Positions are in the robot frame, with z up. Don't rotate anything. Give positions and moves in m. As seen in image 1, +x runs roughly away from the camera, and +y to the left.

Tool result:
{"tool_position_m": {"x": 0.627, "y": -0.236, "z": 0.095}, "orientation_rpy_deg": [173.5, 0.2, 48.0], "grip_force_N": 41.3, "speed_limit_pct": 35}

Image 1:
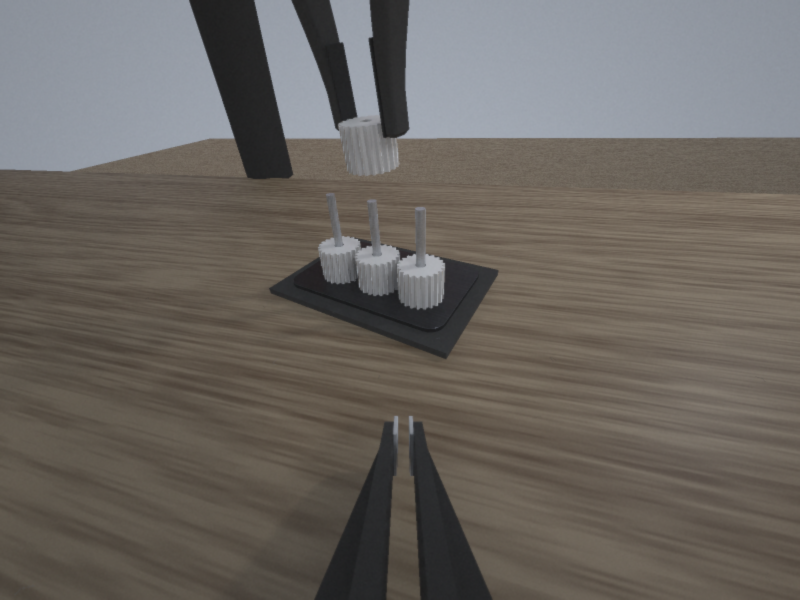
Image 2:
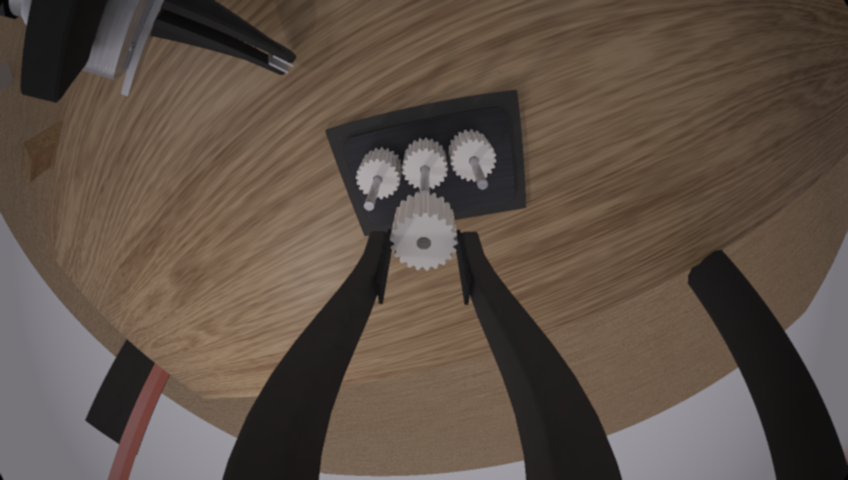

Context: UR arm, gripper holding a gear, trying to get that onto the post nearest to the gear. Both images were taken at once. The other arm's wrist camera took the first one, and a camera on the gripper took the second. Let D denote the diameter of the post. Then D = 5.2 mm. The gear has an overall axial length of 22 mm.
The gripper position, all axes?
{"x": 0.627, "y": -0.236, "z": 0.095}
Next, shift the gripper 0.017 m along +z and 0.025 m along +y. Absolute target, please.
{"x": 0.627, "y": -0.211, "z": 0.112}
